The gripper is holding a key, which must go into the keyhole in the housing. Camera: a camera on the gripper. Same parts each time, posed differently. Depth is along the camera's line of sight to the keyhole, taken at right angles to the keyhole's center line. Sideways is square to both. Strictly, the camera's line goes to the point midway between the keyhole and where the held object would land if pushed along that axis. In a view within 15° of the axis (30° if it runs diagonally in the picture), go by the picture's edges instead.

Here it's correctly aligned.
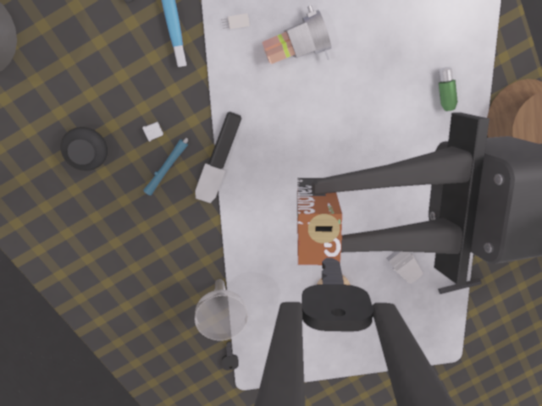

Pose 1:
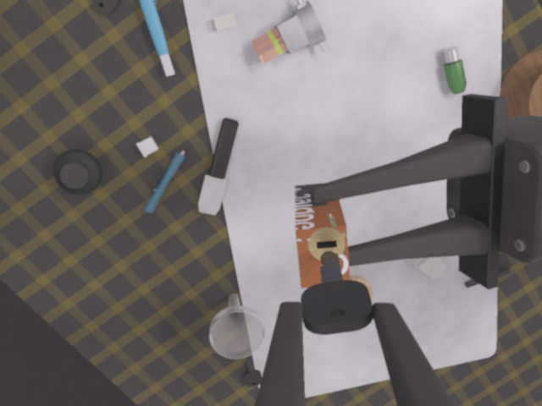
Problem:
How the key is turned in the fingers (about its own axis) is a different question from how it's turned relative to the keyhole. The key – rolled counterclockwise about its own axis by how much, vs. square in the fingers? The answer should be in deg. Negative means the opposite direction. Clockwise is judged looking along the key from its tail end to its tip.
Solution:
9
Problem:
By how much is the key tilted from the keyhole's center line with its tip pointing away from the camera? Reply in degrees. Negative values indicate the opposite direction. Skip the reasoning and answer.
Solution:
-5
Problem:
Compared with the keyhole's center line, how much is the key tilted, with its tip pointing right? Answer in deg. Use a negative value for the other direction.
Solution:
0
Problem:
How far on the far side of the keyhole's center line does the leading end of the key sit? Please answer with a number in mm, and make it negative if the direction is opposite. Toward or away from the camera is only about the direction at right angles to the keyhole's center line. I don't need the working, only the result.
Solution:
2
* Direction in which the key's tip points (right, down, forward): [0.01, -0.40, 0.92]
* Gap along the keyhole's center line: 3 mm

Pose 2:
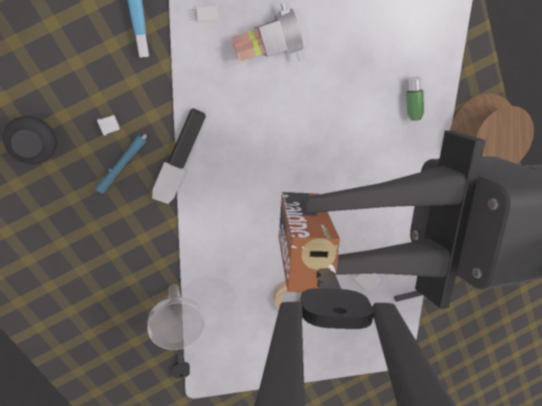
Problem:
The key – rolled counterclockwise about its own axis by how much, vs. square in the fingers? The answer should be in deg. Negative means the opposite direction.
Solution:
-3
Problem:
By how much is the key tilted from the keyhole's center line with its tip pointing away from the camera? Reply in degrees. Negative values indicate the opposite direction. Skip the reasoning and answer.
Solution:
8
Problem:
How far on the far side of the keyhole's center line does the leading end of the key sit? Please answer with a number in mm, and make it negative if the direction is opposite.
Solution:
1
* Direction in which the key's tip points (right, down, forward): [-0.03, -0.21, 0.98]
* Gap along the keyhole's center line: 11 mm

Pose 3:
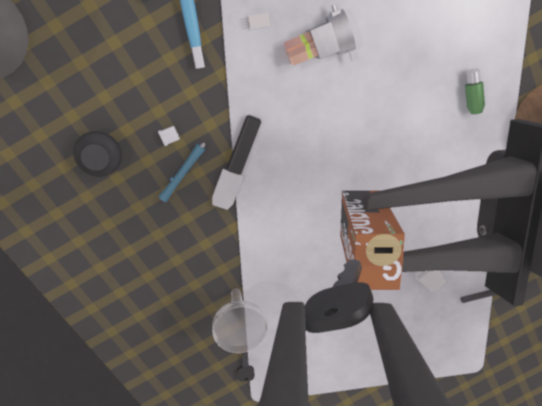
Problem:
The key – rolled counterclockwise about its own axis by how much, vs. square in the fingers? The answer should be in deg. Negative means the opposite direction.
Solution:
22
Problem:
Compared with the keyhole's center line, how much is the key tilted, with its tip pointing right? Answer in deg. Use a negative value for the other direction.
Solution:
15
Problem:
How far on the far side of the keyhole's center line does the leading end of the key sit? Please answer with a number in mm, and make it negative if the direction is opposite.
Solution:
-5
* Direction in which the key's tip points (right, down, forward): [0.30, -0.31, 0.90]
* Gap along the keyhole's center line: 11 mm

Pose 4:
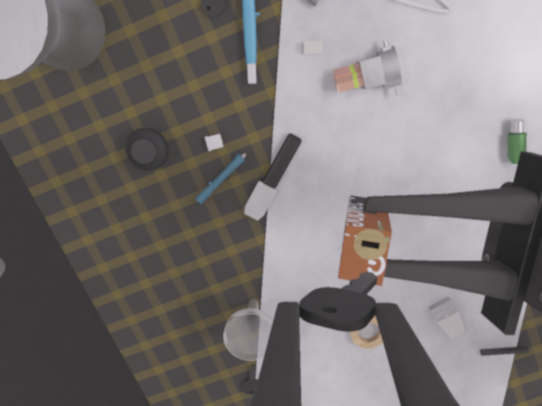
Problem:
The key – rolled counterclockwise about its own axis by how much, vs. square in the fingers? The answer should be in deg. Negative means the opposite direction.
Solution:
-1
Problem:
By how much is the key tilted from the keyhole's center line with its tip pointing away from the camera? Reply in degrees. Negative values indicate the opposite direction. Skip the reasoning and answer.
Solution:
4
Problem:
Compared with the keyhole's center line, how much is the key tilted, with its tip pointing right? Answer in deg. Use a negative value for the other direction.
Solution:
19
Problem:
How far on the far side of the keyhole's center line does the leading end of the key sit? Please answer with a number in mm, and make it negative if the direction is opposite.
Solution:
2
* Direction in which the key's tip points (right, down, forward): [0.48, -0.18, 0.86]
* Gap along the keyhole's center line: 26 mm

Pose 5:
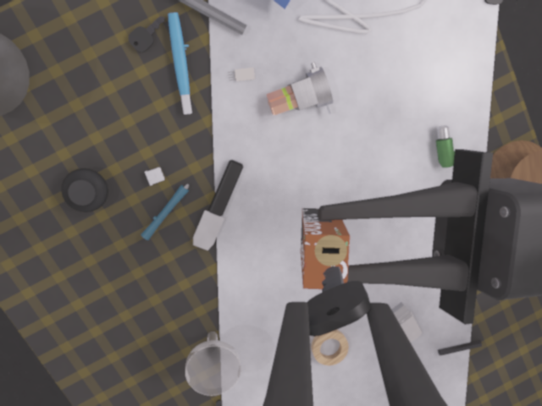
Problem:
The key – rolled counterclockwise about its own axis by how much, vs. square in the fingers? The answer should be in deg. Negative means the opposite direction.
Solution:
26
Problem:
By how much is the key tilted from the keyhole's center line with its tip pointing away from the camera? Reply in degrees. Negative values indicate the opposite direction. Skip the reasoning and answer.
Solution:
-1
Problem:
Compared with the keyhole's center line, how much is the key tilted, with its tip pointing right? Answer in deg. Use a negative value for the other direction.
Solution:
3
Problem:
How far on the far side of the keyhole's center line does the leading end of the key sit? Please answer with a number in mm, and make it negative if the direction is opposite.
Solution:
-1
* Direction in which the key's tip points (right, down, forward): [0.07, -0.22, 0.97]
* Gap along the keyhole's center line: 24 mm
